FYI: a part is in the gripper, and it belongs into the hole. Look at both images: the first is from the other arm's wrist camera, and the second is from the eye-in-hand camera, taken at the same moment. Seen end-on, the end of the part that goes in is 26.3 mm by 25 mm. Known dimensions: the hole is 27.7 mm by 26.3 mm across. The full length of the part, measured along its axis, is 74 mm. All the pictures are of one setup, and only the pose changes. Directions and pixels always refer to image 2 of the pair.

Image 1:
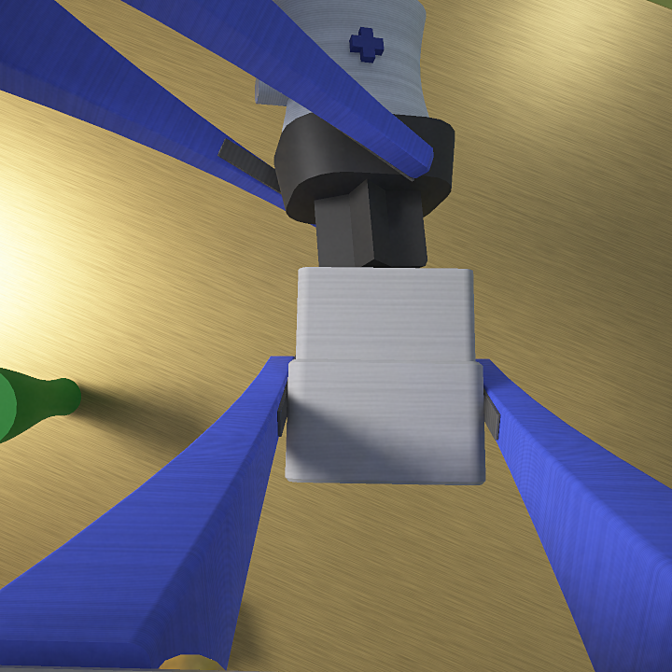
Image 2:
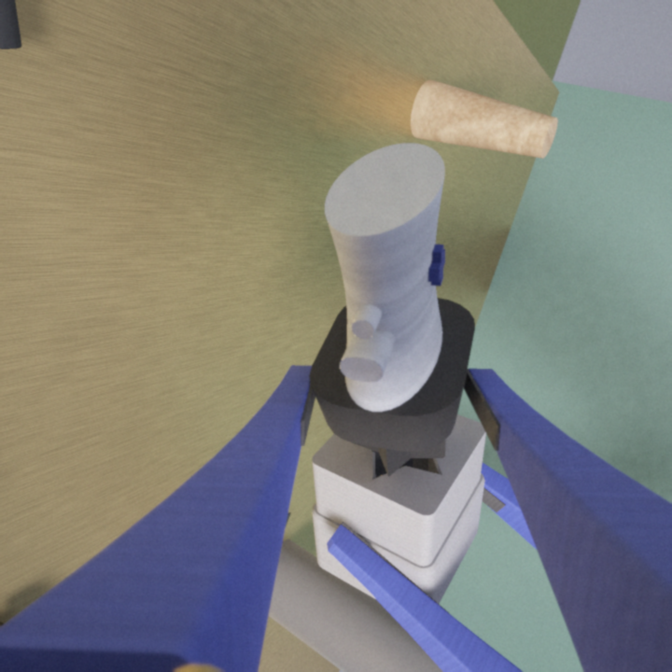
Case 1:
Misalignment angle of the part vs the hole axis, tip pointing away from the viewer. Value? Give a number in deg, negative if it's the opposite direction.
5
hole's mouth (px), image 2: [401, 443]
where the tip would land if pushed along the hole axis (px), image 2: [399, 448]

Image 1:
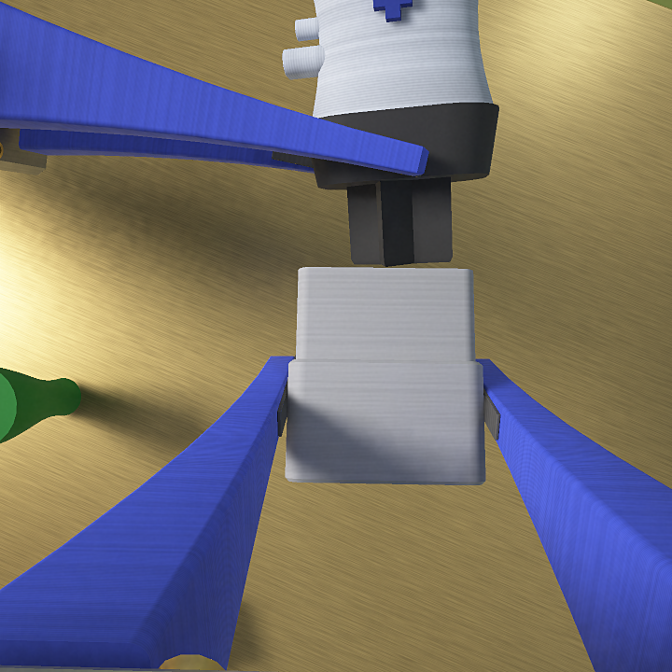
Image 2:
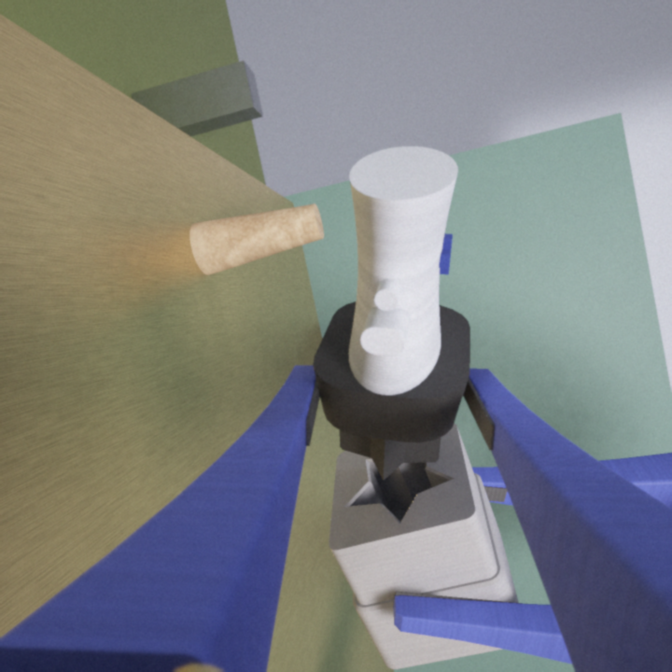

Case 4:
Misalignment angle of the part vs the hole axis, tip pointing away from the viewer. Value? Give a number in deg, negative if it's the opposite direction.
9
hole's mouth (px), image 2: [397, 480]
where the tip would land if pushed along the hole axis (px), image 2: [398, 465]

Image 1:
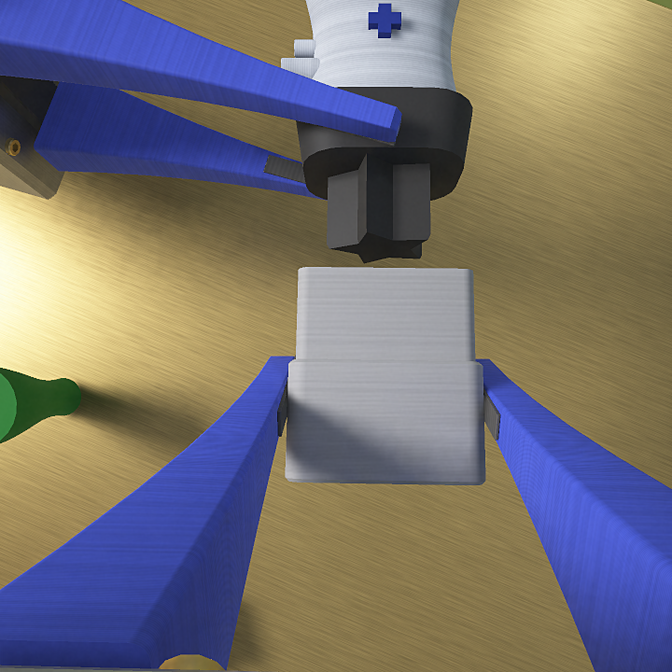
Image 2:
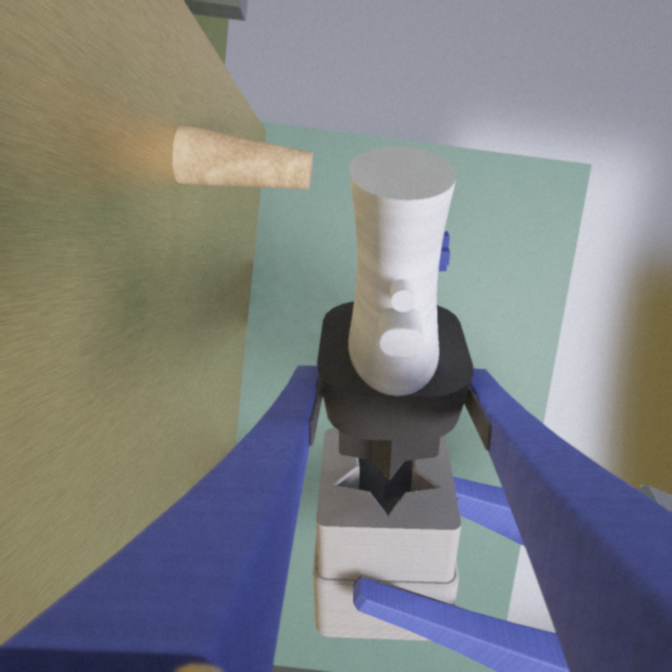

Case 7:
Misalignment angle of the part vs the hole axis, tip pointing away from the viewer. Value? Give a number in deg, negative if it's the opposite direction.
0
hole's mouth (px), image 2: [386, 473]
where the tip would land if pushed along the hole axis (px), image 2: [386, 473]

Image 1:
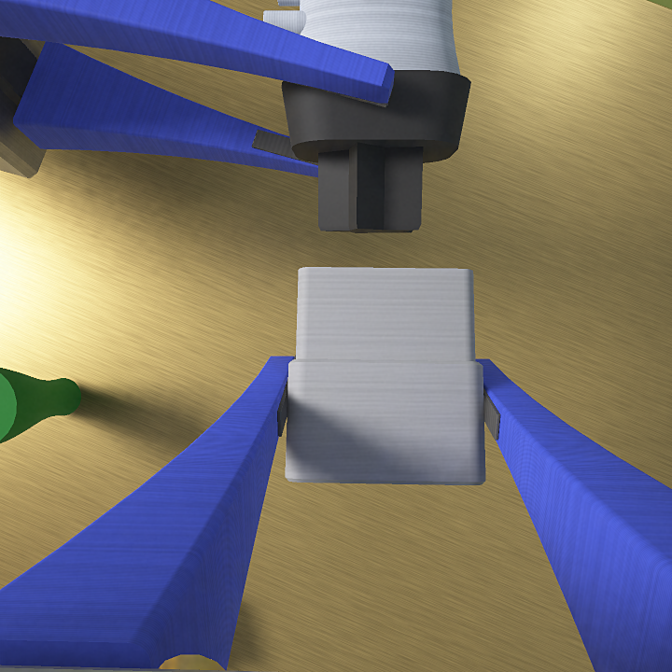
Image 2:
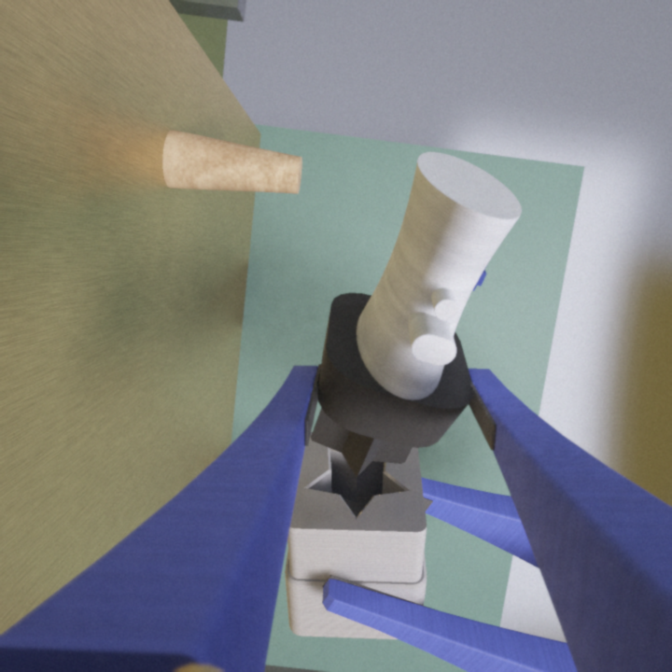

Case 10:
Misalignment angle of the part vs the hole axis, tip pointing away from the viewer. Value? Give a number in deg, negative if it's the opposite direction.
0
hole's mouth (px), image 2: [357, 476]
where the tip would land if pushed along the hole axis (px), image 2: [356, 482]
